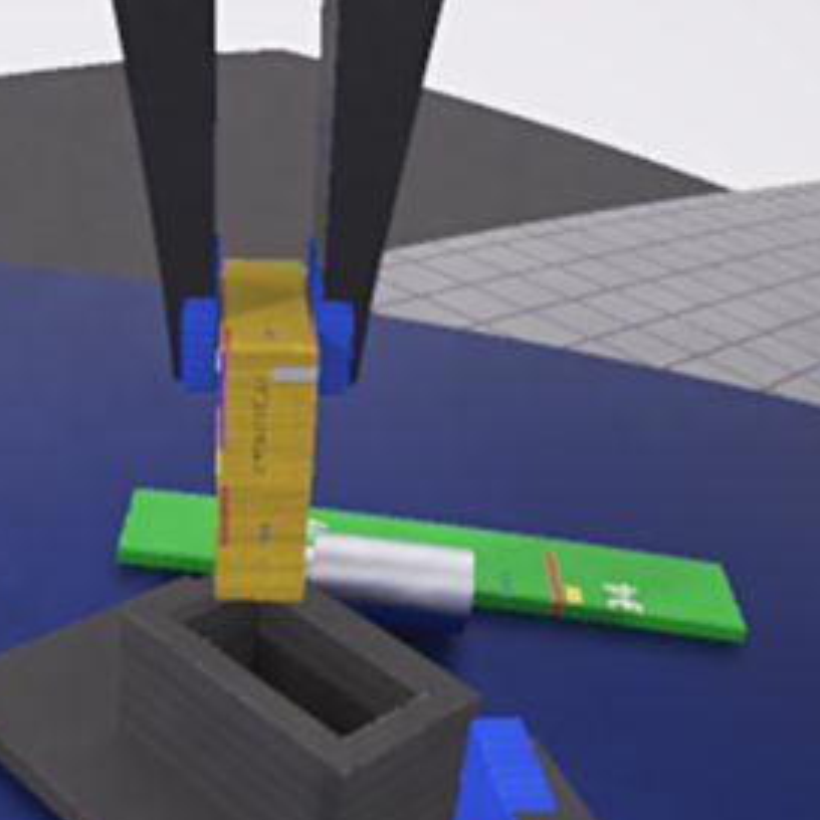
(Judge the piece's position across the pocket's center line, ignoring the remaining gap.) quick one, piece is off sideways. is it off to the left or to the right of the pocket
to the left
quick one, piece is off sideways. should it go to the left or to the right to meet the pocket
to the right
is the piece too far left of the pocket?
yes
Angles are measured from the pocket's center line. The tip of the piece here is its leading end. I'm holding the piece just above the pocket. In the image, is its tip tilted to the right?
Yes
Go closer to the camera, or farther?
Closer.
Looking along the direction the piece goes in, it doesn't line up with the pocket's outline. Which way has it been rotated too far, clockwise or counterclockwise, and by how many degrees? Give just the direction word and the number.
clockwise 42
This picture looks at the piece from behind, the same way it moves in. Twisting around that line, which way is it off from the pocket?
Clockwise.
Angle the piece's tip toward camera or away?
toward
